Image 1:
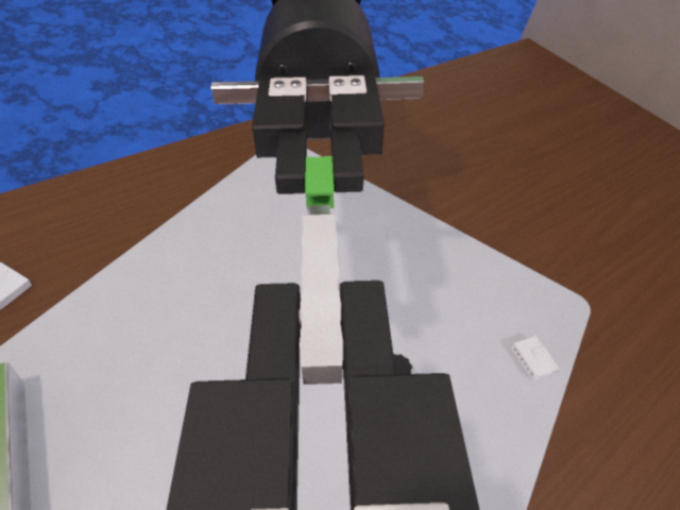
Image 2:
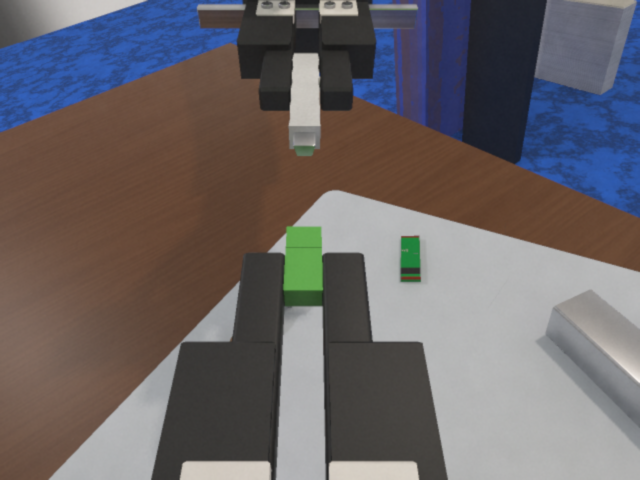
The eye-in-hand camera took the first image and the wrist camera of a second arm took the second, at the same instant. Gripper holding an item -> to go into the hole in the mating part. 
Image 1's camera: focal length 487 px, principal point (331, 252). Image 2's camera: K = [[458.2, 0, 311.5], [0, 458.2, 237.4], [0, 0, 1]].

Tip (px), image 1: (319, 210)
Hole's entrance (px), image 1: (319, 201)
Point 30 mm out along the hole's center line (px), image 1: (320, 257)
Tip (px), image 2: (304, 150)
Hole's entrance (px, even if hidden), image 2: (304, 235)
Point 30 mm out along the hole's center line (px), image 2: (305, 174)
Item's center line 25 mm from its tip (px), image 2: (305, 109)
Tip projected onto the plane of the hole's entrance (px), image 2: (303, 199)
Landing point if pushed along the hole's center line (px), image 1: (318, 168)
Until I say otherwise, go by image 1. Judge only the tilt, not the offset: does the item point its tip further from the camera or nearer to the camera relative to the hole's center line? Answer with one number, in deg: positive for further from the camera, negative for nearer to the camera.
0
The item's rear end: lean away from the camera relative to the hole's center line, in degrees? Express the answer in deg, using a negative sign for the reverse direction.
0
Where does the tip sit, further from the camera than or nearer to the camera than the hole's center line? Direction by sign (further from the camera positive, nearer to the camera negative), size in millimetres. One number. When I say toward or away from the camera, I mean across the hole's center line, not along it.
-15
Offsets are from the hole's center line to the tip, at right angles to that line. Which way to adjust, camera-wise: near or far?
Far.
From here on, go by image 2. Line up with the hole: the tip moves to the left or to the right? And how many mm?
0 mm
